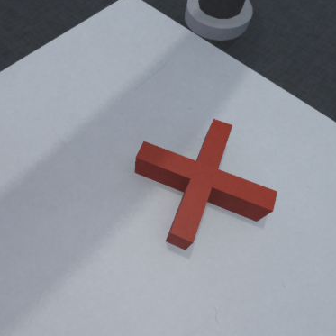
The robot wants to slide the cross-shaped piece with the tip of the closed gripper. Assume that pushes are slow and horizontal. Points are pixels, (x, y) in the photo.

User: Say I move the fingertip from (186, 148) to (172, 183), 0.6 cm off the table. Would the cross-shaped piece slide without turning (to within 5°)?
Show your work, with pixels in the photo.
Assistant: In the photo, it goes mostly down.
The center of mass is at (200, 181). Projected to the push's height, it's at (197, 185).
The push's line passes left of the center of mass.
Pushing down, left of the center of mass, turns it counterclockwise.
Answer: No.
